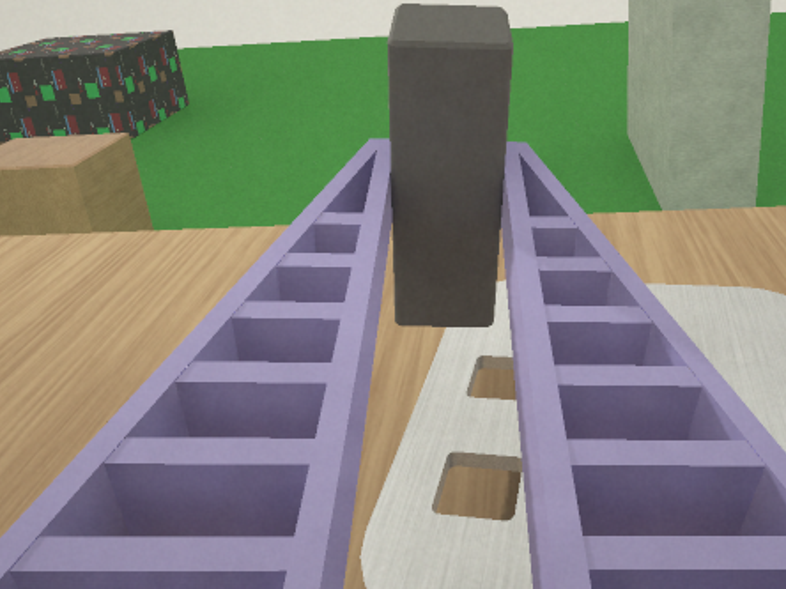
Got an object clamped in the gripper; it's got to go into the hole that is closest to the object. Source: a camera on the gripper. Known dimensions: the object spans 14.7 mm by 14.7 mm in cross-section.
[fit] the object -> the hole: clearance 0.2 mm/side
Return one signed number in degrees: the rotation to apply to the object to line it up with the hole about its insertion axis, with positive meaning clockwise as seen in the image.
12
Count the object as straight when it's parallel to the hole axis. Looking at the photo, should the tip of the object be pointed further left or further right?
It should be pointed further right.
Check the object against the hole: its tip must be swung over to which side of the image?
Right
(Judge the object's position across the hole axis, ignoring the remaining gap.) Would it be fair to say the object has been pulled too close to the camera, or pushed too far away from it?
pulled
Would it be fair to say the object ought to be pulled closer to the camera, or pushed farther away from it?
pushed
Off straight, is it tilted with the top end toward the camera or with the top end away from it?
Top toward
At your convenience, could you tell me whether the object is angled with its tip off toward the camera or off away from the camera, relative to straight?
Away
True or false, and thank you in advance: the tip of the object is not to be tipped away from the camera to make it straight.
True
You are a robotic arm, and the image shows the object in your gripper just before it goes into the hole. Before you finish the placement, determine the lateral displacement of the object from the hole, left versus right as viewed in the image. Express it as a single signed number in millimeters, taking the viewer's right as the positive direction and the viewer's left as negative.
-3 mm
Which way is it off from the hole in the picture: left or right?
Left
